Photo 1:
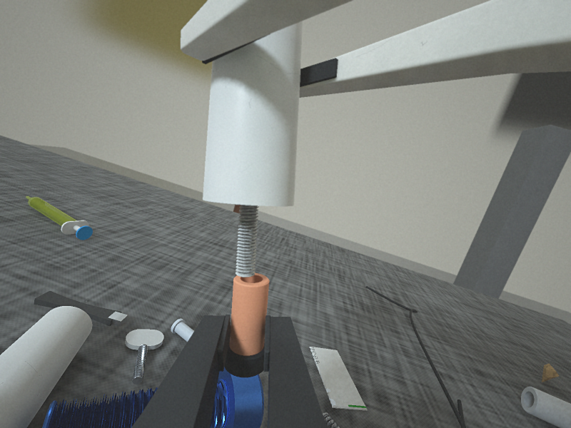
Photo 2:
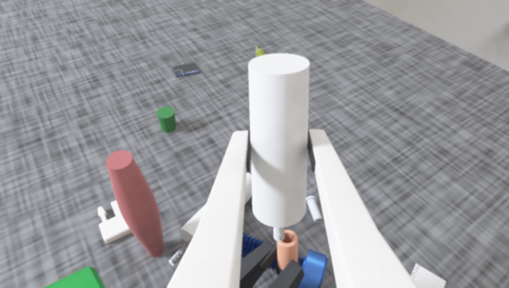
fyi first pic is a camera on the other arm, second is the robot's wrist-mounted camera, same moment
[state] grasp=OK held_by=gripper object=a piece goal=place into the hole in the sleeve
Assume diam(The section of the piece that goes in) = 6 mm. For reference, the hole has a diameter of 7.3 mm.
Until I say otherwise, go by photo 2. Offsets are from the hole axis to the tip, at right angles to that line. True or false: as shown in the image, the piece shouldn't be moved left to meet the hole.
True
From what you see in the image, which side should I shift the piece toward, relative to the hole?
The right
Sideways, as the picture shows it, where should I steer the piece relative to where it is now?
Further right
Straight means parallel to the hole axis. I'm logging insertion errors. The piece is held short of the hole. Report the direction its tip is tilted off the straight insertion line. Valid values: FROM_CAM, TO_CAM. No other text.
TO_CAM
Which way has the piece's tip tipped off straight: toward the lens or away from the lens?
Toward the lens, by 2.7°.
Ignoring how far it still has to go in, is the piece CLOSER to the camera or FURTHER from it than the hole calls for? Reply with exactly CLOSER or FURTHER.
CLOSER
